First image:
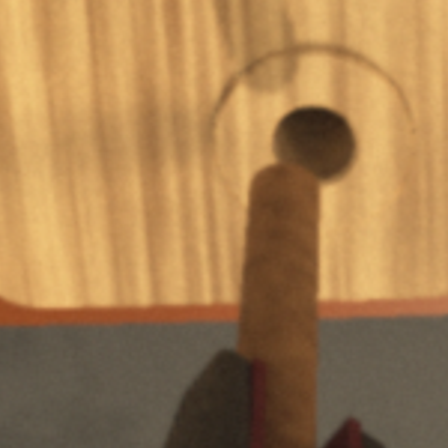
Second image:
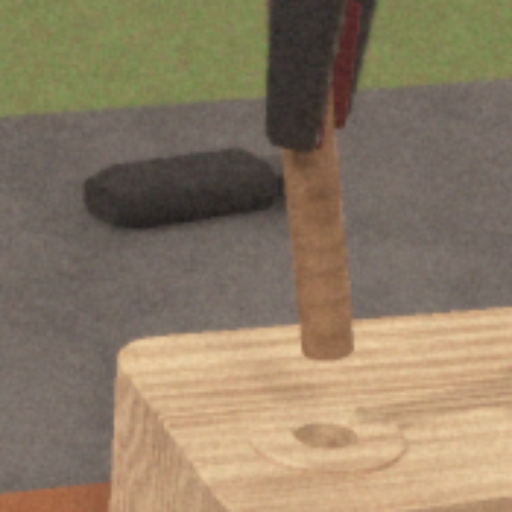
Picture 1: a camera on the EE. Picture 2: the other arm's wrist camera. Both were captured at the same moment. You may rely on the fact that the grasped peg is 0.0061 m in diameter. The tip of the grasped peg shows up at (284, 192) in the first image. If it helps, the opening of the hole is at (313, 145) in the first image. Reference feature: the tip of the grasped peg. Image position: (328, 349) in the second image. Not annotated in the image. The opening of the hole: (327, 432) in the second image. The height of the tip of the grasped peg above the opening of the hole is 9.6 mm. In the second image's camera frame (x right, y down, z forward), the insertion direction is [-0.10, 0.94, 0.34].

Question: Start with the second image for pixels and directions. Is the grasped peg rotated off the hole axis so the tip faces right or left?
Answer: Right
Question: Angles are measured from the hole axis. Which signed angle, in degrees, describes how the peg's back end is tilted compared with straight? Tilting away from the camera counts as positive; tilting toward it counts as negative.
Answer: -4°
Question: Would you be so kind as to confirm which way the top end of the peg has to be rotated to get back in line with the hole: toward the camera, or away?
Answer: Away
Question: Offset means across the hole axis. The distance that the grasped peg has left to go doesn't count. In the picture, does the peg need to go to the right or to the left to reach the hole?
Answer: It needs to go to the right.
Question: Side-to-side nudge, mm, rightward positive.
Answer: 0.7 mm
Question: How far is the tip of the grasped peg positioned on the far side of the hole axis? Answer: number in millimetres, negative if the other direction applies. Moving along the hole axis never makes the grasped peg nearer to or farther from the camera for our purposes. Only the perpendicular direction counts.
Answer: 1.9
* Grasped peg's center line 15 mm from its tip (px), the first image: (279, 307)
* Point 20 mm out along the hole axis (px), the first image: (304, 251)
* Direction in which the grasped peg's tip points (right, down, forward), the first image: [-0.04, -0.57, 0.82]
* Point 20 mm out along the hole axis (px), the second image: (340, 270)
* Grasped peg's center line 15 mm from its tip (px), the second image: (316, 229)
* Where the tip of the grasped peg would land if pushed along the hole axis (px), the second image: (321, 425)
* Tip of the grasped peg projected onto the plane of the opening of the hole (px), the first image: (289, 144)
